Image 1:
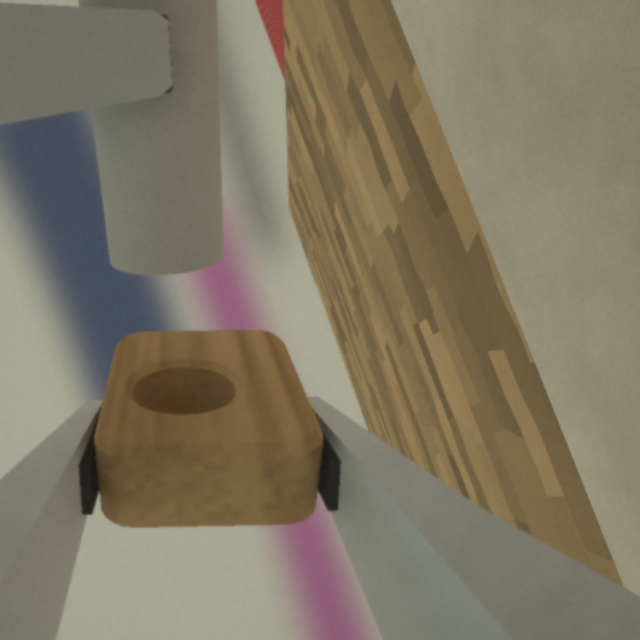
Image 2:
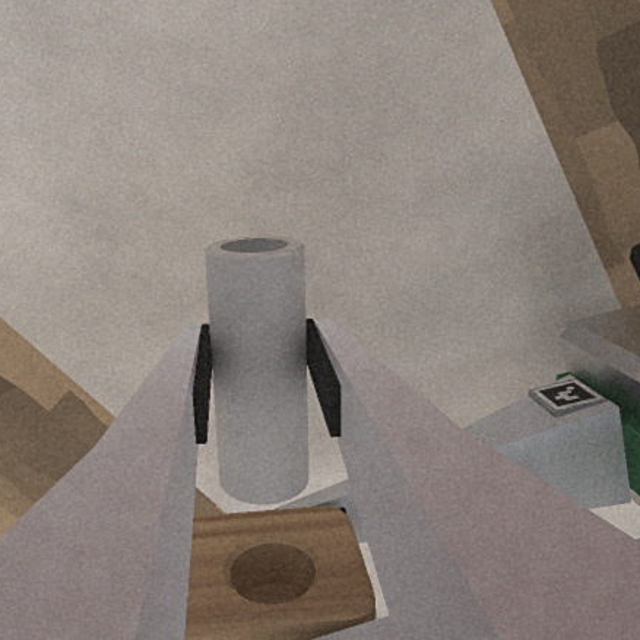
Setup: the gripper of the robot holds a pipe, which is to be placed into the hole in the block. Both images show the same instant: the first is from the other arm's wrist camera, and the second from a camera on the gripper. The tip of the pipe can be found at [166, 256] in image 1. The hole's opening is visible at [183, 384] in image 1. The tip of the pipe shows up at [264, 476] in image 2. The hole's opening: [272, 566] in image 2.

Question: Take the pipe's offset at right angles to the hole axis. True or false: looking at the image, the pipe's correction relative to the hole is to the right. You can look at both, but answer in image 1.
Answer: True
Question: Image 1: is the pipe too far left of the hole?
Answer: yes
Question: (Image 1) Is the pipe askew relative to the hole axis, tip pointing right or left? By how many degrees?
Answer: right, 3°
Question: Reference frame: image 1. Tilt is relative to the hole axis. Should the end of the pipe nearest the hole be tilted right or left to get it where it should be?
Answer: left
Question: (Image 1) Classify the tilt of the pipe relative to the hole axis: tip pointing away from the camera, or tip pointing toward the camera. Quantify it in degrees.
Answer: away, 2°
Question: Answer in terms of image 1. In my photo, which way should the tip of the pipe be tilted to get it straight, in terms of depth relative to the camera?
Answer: Toward the camera
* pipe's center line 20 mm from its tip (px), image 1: [158, 148]
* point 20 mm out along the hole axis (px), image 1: [182, 296]
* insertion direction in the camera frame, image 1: [0.02, 0.90, 0.43]
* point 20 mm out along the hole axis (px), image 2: [266, 498]
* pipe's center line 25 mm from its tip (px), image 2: [260, 383]
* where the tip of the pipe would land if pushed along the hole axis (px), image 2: [271, 574]
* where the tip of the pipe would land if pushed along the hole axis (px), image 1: [170, 383]
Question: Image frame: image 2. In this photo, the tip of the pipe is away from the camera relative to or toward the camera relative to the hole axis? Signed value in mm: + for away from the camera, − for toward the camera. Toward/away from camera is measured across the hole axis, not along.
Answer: -2.9
